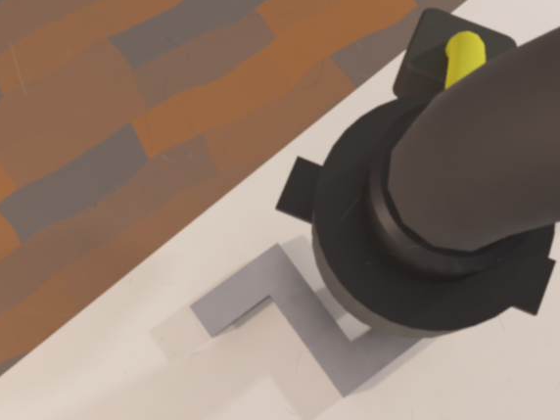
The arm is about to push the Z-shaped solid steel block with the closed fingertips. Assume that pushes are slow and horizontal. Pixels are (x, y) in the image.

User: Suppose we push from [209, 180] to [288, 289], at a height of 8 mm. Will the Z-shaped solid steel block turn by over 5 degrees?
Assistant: No
